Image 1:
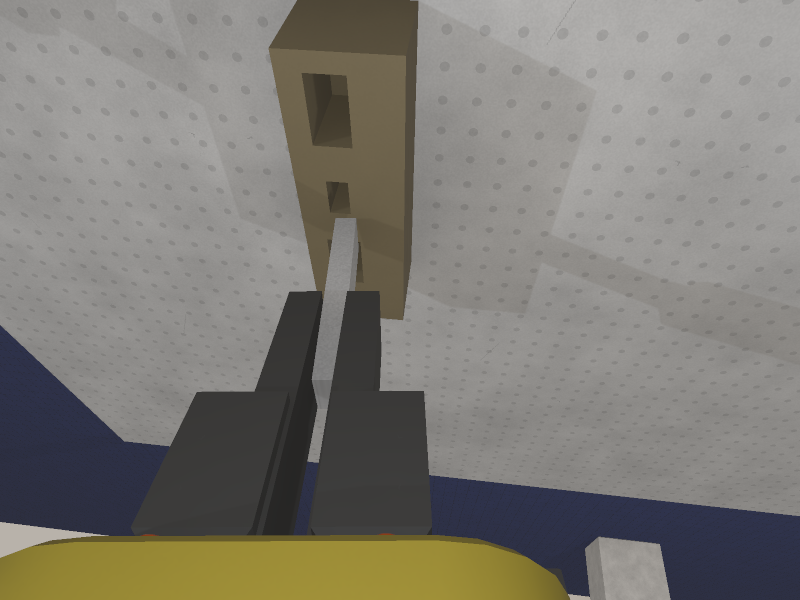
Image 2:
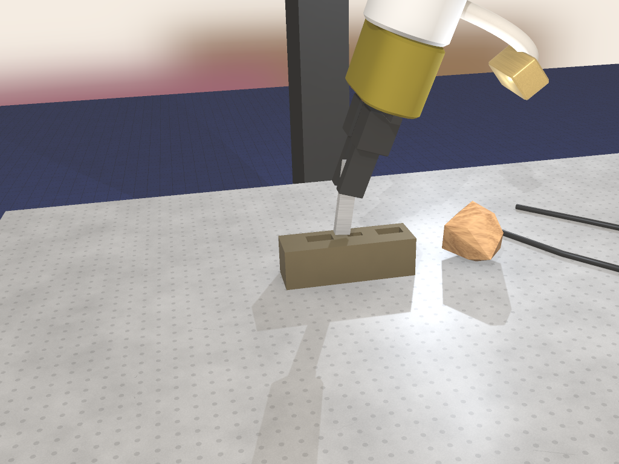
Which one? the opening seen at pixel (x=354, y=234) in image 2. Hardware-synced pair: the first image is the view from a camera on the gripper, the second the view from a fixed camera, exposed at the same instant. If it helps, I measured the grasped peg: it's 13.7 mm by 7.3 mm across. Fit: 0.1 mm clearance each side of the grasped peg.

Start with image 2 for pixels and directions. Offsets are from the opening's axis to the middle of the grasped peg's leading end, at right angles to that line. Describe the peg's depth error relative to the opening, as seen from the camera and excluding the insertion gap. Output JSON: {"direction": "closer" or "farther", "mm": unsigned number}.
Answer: {"direction": "closer", "mm": 6}
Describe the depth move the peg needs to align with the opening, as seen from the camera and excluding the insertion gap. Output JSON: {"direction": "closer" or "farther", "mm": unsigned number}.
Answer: {"direction": "farther", "mm": 6}
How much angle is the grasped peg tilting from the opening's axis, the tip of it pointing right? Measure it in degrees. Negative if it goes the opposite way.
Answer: -7
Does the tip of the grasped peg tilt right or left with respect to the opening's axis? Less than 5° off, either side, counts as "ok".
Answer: Left
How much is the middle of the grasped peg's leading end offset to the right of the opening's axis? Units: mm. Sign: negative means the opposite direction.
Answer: -12
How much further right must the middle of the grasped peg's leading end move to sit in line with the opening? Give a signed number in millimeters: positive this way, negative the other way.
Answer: +12
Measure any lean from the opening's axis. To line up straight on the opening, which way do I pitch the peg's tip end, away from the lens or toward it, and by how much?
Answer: Toward the lens, 5°
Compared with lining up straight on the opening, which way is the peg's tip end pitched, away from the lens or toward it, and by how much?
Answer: Away from the lens, 5°
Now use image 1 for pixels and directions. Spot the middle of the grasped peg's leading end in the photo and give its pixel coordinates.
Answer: [347, 233]
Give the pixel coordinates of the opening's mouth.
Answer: [338, 198]
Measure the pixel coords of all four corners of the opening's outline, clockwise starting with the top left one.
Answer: [325, 181], [347, 182], [350, 214], [330, 212]
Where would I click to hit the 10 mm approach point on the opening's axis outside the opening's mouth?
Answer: [333, 217]
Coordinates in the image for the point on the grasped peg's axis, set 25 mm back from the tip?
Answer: [341, 280]
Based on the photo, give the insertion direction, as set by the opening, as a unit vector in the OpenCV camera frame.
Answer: [0.11, -0.77, 0.62]
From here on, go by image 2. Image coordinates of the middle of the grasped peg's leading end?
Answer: [341, 232]
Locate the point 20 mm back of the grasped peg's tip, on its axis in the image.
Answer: [344, 213]
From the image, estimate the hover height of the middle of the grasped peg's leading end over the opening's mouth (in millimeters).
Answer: 4
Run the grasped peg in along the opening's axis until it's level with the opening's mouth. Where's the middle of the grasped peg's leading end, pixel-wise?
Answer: [341, 236]
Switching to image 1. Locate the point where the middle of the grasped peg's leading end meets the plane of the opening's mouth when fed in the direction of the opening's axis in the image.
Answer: [349, 225]
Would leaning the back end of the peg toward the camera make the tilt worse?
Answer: Yes
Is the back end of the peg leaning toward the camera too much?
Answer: Yes
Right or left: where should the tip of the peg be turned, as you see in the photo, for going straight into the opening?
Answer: right
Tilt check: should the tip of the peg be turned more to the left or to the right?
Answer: right
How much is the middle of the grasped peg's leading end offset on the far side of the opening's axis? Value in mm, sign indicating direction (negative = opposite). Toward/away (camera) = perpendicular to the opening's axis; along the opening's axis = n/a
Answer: +11
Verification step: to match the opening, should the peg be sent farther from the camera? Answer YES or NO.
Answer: NO
